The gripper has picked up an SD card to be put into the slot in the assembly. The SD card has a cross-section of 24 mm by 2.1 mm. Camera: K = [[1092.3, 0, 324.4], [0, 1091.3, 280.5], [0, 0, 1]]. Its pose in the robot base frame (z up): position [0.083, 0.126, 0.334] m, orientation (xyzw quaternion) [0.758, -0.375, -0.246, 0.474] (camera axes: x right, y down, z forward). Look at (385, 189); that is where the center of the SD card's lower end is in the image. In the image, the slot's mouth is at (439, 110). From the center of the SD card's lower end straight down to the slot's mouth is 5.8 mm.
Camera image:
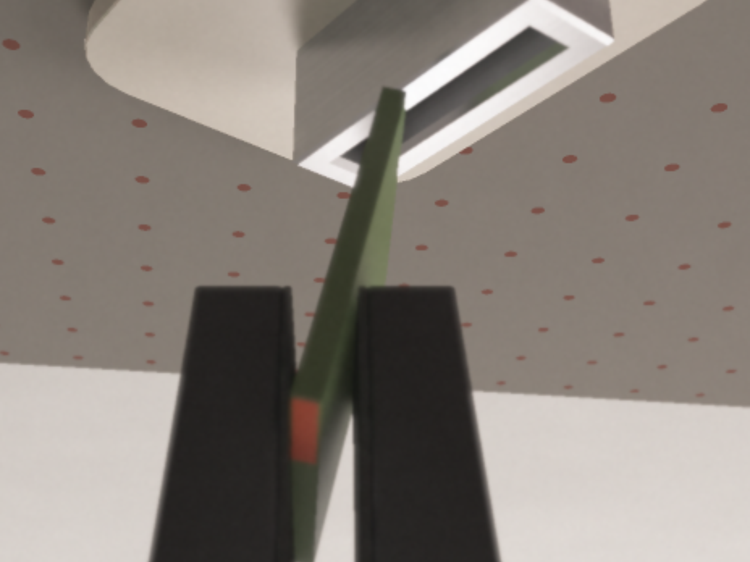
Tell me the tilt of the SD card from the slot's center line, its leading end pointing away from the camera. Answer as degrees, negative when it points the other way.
16
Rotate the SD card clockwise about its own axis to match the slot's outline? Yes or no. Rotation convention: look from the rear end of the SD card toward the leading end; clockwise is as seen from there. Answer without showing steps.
Yes
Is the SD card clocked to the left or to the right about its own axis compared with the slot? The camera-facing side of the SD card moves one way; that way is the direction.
Left
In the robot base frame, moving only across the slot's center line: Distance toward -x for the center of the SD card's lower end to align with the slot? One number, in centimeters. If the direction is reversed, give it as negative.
-0.63
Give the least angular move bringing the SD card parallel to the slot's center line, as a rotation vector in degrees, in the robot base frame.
[19, -5, 0]
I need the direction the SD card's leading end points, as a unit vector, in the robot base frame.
[-0.08, -0.32, -0.94]
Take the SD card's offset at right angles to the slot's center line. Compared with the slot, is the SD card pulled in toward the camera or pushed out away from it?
Pushed out
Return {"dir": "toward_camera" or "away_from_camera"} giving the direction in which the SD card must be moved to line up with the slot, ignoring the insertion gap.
{"dir": "toward_camera"}
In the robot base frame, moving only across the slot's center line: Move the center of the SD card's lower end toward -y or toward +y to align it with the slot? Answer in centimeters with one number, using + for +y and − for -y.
-0.11
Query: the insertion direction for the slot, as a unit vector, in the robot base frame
[0.00, 0.00, -1.00]
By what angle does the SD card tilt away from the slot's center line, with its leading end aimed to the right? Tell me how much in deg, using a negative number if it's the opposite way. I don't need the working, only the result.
11
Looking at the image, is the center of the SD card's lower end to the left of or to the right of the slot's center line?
Left
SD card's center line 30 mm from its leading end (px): (309, 469)
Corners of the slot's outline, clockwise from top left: (338, 162), (529, 32), (558, 48), (365, 173)
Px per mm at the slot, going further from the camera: 6.3
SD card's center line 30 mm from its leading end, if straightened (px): (387, 517)
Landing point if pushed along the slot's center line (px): (384, 136)
